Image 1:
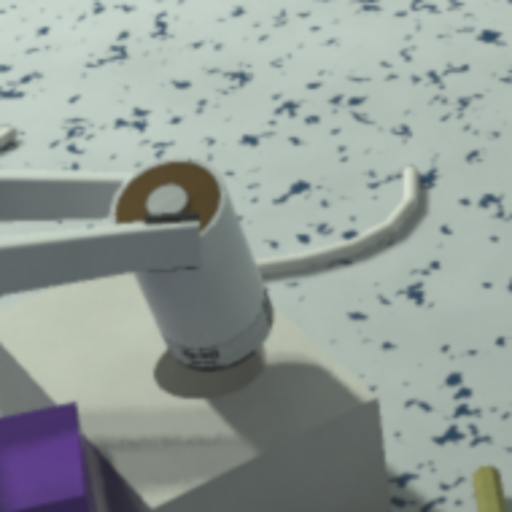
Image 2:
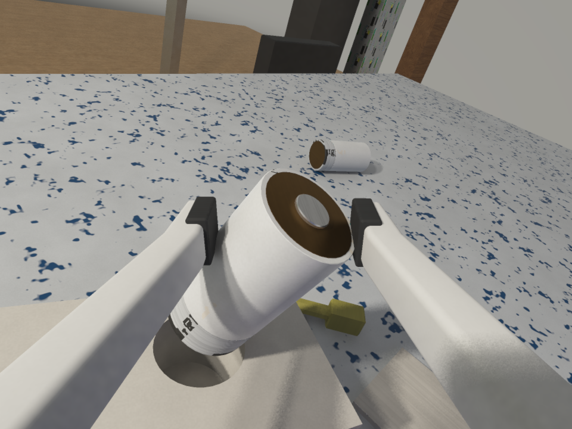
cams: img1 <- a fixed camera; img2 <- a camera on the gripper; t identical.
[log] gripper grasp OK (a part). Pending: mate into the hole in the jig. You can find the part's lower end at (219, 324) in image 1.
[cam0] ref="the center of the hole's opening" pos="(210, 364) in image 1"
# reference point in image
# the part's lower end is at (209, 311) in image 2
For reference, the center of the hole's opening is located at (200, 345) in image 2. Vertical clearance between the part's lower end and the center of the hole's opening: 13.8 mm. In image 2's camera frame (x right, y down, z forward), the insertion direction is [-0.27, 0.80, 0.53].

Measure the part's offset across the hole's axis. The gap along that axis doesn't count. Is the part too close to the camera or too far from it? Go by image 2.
Too far
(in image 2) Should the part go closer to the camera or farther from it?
Closer
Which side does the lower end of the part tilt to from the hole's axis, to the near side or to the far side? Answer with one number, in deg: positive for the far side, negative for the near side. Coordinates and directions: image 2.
8
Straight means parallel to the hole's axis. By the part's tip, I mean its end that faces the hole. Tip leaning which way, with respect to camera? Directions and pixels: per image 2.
Away from the camera.
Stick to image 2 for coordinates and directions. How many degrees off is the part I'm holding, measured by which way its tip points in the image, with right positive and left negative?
-20°
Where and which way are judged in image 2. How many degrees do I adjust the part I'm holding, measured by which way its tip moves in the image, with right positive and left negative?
20°
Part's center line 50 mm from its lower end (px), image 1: (177, 226)
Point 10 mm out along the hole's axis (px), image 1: (206, 337)
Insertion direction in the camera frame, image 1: [0.04, 0.91, 0.42]
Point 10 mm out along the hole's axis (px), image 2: (204, 327)
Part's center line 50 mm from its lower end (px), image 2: (288, 234)
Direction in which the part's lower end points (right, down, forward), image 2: [-0.57, 0.59, 0.57]
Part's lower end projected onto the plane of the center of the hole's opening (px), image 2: (203, 336)
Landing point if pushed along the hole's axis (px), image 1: (225, 362)
